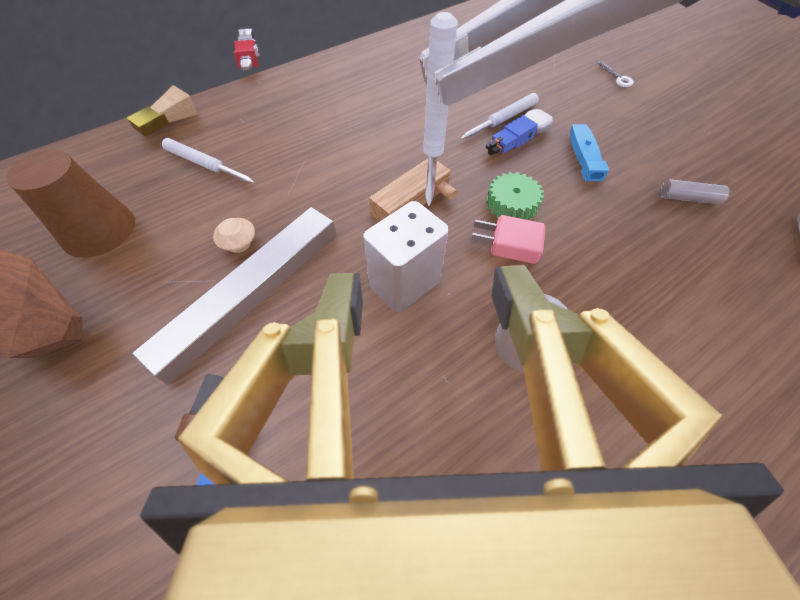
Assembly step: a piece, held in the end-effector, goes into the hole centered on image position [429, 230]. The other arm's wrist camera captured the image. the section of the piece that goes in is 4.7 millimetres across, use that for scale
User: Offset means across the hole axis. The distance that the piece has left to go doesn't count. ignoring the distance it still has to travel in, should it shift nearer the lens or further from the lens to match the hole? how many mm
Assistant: nearer the lens, 13.0 mm
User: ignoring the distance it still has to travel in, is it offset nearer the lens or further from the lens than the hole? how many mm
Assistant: further from the lens, 13.0 mm
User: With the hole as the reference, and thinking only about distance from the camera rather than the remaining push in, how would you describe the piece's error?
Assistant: Further from the camera than the target
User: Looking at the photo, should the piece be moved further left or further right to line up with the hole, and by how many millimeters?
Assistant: Further right, 1.8 mm
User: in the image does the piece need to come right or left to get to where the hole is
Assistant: right
